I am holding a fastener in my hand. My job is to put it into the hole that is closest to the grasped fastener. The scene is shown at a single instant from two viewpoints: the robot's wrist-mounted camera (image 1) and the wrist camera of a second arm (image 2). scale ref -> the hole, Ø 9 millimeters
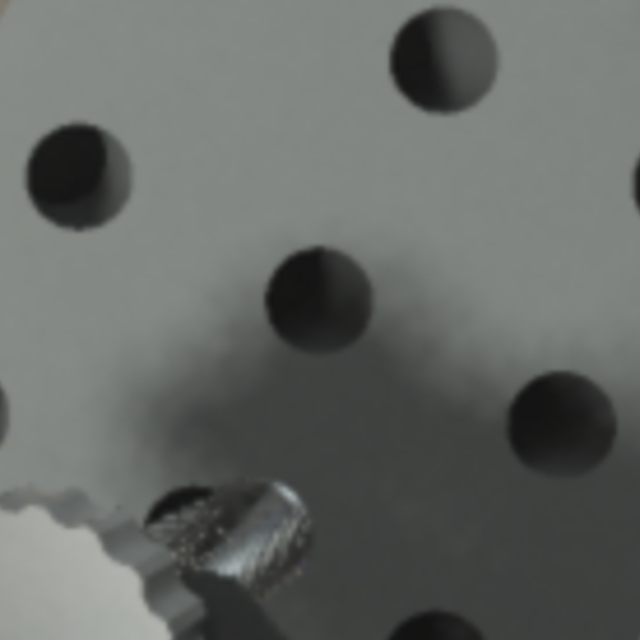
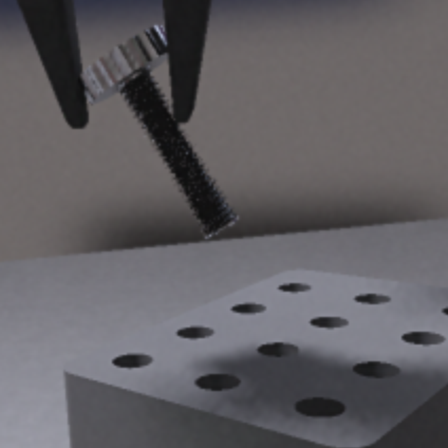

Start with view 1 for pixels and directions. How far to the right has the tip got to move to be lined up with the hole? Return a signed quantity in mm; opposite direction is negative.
-0.7
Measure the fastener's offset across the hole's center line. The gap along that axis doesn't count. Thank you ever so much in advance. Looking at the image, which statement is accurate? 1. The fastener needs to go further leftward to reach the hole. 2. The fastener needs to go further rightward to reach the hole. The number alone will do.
1
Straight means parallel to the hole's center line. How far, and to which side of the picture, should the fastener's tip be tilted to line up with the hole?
29° to the left
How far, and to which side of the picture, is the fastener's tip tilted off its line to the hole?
29° to the right
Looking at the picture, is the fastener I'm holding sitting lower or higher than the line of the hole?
higher
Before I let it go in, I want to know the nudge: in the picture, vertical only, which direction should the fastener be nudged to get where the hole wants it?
Down
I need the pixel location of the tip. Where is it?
(260, 531)
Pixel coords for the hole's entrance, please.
(195, 539)
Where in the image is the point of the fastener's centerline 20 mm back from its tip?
(151, 596)
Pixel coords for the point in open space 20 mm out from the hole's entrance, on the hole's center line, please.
(230, 604)
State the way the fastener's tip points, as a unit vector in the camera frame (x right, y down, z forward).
[0.51, 0.00, 0.86]
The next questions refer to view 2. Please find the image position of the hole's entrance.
(217, 381)
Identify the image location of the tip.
(222, 228)
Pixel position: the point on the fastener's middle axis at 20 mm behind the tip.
(170, 140)
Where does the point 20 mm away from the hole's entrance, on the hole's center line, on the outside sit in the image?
(214, 284)
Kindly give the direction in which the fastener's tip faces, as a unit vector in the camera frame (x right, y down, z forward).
[0.52, 0.85, 0.10]
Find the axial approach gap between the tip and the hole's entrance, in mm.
29.5
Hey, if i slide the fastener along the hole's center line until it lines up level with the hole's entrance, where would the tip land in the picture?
(226, 368)
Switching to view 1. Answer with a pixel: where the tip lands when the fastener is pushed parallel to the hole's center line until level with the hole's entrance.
(203, 447)
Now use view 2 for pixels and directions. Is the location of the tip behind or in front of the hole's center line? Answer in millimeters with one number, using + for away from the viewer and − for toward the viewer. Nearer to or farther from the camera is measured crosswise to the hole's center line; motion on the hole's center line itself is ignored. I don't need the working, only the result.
7.5
